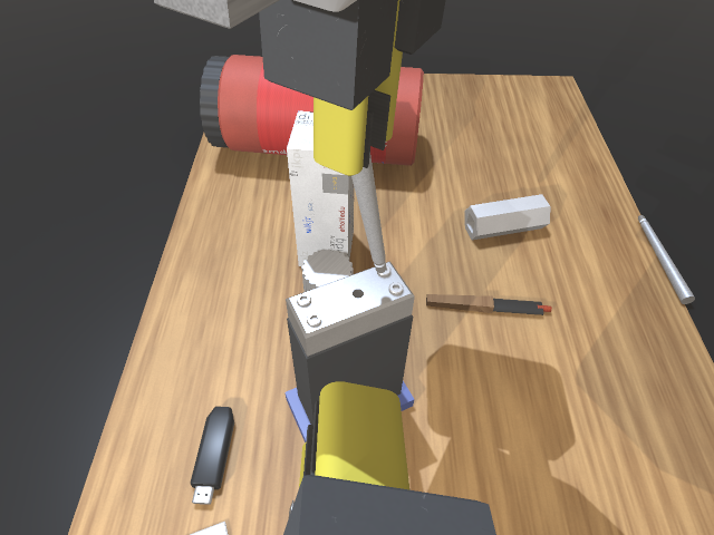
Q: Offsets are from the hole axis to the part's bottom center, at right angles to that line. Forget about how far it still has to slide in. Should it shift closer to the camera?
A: Yes

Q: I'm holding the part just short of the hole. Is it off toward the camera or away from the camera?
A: It's off away from the camera.

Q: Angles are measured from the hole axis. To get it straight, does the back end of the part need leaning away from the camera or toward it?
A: Away from the camera

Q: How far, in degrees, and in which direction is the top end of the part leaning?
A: 9° to the left

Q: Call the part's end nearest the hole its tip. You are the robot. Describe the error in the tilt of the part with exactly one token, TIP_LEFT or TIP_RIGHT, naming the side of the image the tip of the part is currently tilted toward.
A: TIP_RIGHT

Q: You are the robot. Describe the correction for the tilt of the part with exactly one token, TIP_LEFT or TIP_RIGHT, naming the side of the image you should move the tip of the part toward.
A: TIP_LEFT

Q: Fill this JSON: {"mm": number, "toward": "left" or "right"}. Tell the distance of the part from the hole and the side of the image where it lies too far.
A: {"mm": 8.1, "toward": "right"}

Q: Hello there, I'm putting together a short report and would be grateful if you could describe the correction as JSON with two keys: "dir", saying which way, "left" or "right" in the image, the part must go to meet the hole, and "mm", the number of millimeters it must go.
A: {"dir": "left", "mm": 8.1}
